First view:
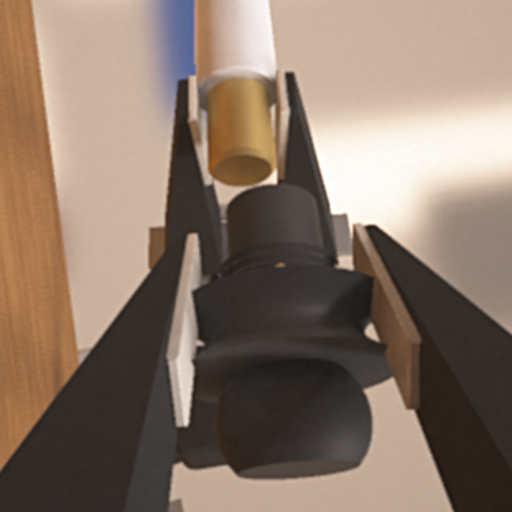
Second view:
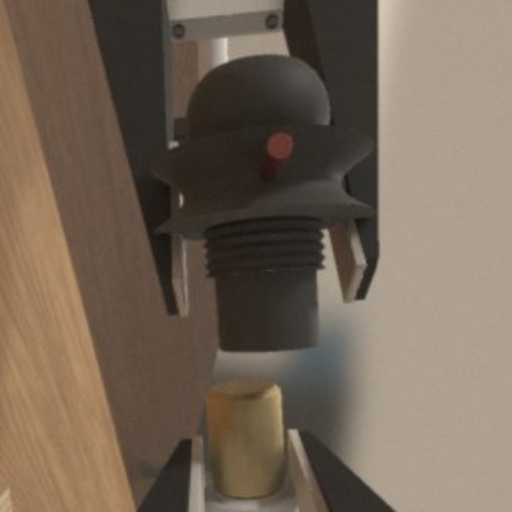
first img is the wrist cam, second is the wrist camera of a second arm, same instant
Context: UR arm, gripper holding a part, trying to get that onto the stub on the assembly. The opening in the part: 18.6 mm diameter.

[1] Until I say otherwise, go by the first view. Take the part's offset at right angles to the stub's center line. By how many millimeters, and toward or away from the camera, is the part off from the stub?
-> 3.1 mm away from the camera.
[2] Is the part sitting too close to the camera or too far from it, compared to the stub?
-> Too far
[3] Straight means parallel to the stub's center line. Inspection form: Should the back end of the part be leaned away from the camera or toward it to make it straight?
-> The back end should be leaned 2° away from the camera.
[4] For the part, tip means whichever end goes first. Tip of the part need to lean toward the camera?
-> Yes
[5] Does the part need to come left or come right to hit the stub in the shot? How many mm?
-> Left, 6.2 mm
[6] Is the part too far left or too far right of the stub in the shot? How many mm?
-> Right, 6.2 mm
